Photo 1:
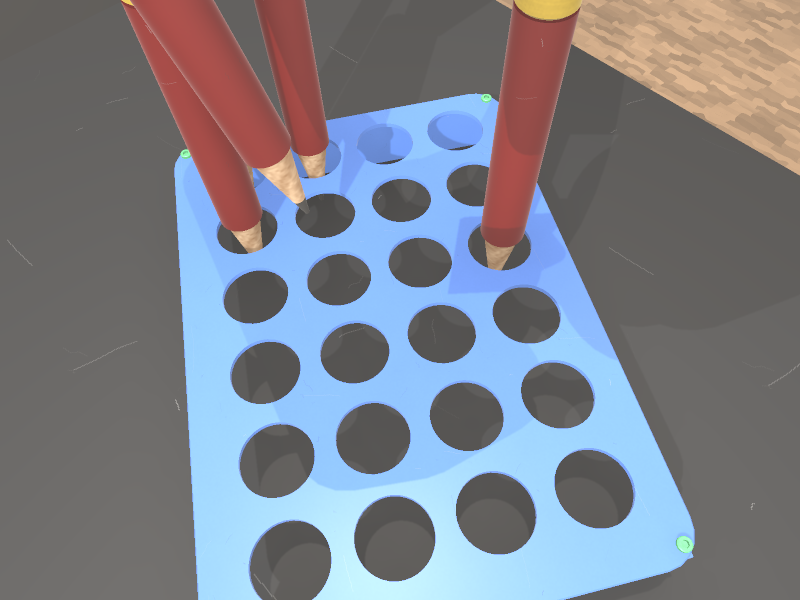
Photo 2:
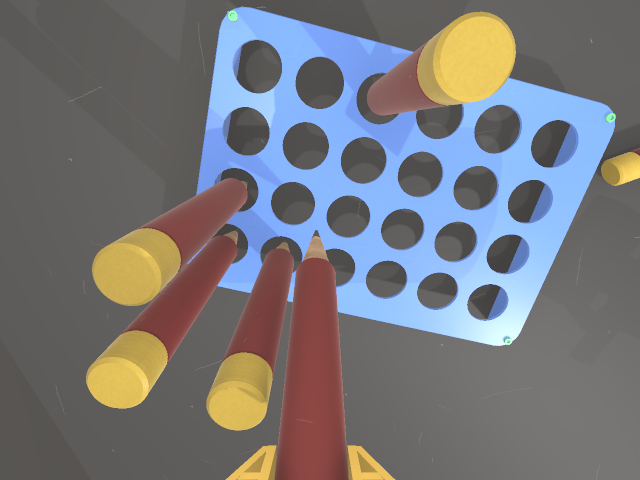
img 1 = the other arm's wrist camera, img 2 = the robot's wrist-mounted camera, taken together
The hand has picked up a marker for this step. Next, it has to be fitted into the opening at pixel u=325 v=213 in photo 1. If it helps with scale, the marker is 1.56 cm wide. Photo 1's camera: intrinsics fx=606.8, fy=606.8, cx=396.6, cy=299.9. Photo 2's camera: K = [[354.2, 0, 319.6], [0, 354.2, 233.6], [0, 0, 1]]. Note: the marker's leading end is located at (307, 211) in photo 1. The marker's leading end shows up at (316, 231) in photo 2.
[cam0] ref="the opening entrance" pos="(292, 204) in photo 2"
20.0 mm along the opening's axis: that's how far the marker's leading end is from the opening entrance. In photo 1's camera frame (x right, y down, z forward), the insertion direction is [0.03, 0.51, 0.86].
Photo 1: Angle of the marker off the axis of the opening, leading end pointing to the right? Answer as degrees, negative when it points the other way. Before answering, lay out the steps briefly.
Leading end at (307, 211)
50 mm back along its center line: (244, 112)
If it were straight, that would be at (278, 96)
The difference has a component of 37.1 px to the left
At about 3.7 px/mm, that's 37.1 / 3.7 = 10.0 mm
Its back end leans asin(10.0 / 50) = 12° that way, so its leading end points to the right
Final answer: +12
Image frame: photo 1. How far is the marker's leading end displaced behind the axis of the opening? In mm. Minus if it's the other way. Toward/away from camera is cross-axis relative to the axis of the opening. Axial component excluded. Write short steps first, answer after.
Photo 1: leading end at (307, 211), opening at (325, 213)
Photo 2: leading end at (316, 231), opening at (292, 204)
Let g be the gap along the axis, d the offset away from photo 1's camera, and s the offset to the right in photo 1
s ≈ -6.1 mm
In photo 1 it looks 1.7 mm out along the axis: 0.64 g + 0.77 d + 0.02 s = 1.7
In photo 2 it looks 14.9 mm across the axis (right is positive): -0.99 d - 0.13 s = 14.9
Solving: g = 20.0 mm, d = -14.2 mm
Final answer: -14.2
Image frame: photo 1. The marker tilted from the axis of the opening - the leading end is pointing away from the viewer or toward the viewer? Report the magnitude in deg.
Away, 3°
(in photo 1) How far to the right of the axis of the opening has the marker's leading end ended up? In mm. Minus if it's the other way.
-6.1
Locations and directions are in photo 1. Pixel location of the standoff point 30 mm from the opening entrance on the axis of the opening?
(313, 158)
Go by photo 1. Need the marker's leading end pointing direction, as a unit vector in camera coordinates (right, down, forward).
[0.21, 0.41, 0.88]
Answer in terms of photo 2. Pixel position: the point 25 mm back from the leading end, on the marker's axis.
(315, 259)
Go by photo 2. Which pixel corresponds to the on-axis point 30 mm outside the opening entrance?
(287, 218)
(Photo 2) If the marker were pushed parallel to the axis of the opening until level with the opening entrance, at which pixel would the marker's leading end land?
(316, 220)
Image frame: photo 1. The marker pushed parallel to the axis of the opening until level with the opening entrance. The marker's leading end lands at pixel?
(315, 245)
